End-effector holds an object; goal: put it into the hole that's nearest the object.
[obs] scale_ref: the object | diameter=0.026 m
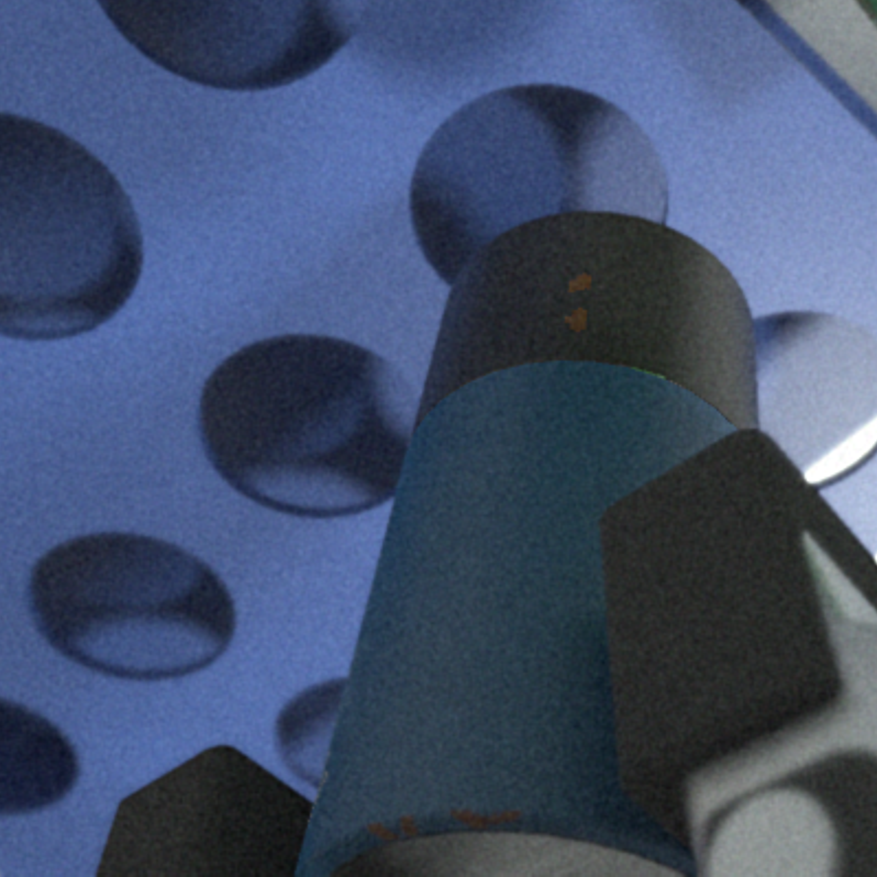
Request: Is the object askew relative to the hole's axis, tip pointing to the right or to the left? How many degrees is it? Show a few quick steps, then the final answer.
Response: Tip at [597, 337]
30 mm back along its center line: [566, 632]
If it were straight, that would be at [626, 595]
The difference has a component of 62.8 px to the left
At about 15.7 px/mm, that's 62.8 / 15.7 = 4.0 mm
Its tail end leans asin(4.0 / 30) = 8° that way, so its tip points to the right
Final answer: 8° right
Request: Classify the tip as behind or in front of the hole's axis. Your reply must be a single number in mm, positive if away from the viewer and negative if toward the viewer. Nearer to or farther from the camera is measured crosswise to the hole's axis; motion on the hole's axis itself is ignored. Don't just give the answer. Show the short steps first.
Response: Tip at [597, 337], hole at [538, 207]
Gap along the axis ≈ 27.1 mm
Pushed straight in, it lands at [580, 195]
Its miss has a component of 8.8 px toward the viewer
Scale that way ≈ 8.77 px/mm
Offset = 8.8 / 8.77 = 1.0 mm
Final answer: -1.0
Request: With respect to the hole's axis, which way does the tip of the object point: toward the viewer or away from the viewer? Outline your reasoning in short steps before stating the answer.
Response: Tip at [597, 337]
30 mm back along its center line: [566, 632]
If it were straight, that would be at [626, 595]
The difference has a component of 37.3 px away from the viewer
At about 11.2 px/mm, that's 37.3 / 11.2 = 3.3 mm
Its tail end leans asin(3.3 / 30) = 6° that way, so its tip points toward the viewer
Final answer: Toward
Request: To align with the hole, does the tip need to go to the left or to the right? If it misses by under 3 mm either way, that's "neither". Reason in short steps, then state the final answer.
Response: Tip at [597, 337], hole at [538, 207]
Gap along the axis ≈ 27.1 mm
Pushed straight in, it lands at [580, 195]
Its miss has a component of 42.7 px to the right
Scale that way ≈ 9.72 px/mm
Offset = 42.7 / 9.72 = 4.4 mm
Final answer: Left
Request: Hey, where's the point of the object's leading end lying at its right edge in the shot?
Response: [754, 338]
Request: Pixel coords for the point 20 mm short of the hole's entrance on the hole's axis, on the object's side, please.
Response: [543, 308]
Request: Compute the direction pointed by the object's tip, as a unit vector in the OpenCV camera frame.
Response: [0.11, -0.64, 0.76]
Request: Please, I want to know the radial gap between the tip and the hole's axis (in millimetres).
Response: 4.5
